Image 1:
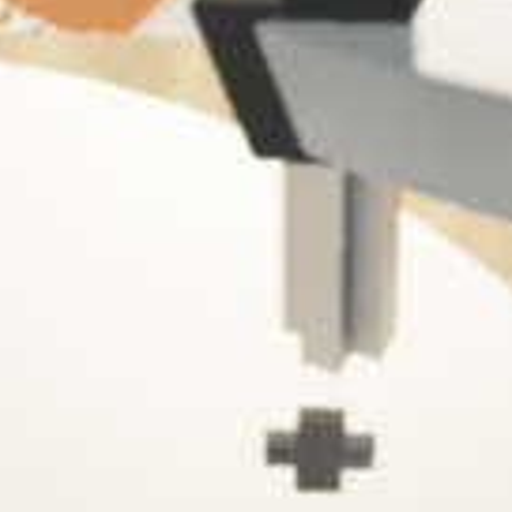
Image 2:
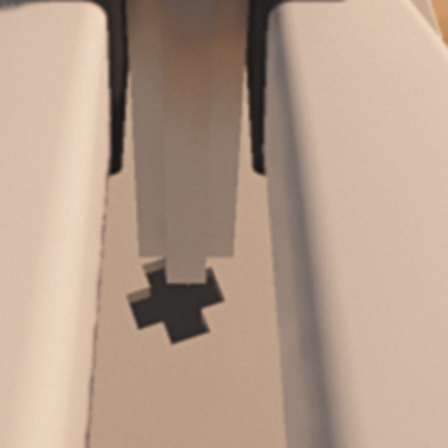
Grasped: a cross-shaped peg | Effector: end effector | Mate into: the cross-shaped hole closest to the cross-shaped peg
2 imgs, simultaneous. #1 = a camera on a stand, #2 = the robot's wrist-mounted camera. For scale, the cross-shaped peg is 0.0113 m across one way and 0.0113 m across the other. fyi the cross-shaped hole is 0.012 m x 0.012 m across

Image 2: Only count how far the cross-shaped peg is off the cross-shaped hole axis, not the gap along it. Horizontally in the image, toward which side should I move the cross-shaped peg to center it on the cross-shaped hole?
The left.
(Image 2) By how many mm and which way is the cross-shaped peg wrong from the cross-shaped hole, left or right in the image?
1.4 mm right
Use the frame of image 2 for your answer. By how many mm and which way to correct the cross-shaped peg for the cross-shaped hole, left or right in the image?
1.4 mm left
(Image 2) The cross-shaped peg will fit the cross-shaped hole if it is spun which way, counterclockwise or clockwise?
counterclockwise
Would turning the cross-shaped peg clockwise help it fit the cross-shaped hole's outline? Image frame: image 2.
No.
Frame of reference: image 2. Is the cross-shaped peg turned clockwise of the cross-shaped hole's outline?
Yes.
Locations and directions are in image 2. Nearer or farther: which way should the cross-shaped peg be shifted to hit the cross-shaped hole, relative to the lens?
Farther
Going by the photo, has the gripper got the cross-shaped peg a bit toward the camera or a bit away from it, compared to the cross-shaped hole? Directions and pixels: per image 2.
A bit toward the camera, 1.5 mm.
